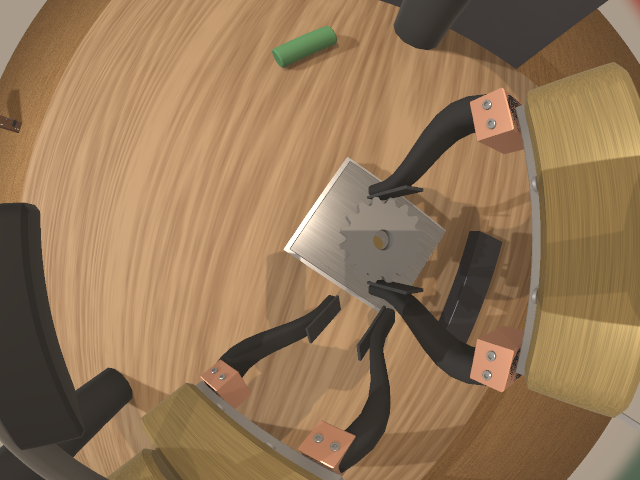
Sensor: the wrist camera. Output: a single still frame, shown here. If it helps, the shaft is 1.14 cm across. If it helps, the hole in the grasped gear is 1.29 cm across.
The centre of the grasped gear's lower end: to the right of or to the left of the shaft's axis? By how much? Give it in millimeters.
right, 2.4 mm
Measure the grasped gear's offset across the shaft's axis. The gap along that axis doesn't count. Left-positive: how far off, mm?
-2.4 mm
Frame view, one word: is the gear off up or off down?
up
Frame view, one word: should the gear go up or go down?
down
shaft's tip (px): [374, 244]
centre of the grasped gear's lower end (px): [379, 239]
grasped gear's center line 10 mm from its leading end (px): [382, 239]
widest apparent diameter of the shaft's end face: 17 px
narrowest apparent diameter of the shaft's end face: 16 px
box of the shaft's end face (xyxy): [366, 236, 382, 252]
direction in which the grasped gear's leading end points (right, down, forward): [0.02, 0.00, 1.00]
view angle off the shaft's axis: 14°
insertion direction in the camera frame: [-0.01, -0.04, 1.00]
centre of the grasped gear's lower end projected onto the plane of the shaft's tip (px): [378, 239]
